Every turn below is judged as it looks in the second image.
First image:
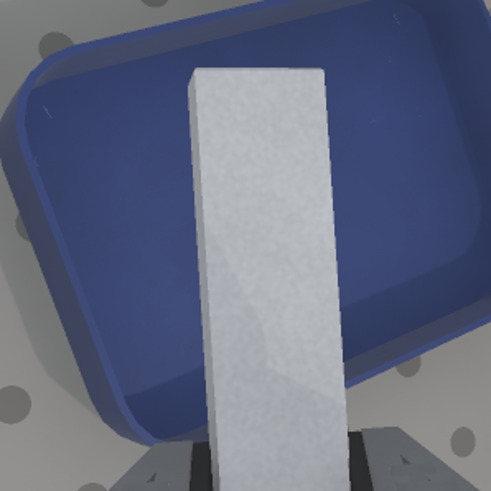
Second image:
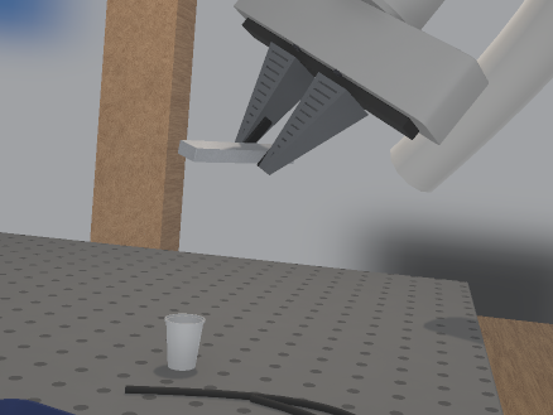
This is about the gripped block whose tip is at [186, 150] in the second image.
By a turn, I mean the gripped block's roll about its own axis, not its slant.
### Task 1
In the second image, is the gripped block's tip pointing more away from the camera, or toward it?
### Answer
Toward

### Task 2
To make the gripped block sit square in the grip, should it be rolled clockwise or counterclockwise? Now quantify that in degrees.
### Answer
Clockwise, 11°
